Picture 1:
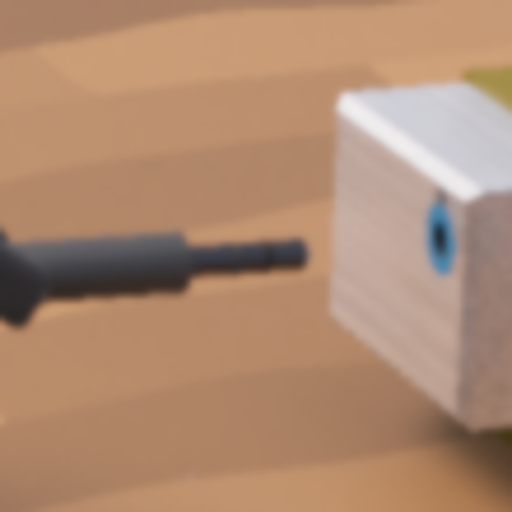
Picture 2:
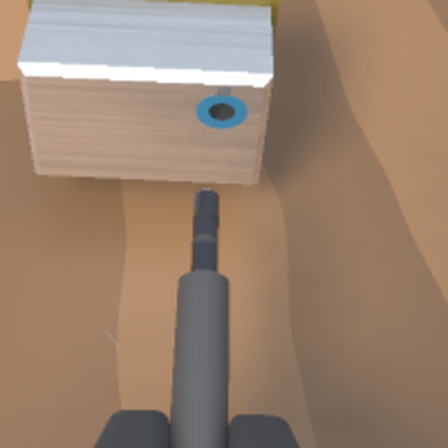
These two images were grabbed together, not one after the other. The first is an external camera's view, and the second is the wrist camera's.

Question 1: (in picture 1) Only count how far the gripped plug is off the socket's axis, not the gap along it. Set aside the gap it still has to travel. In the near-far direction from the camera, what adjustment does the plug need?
Move it nearer the camera.
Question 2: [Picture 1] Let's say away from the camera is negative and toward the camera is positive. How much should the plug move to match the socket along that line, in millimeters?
+2.0 mm
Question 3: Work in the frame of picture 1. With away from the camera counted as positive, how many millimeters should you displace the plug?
-2.0 mm
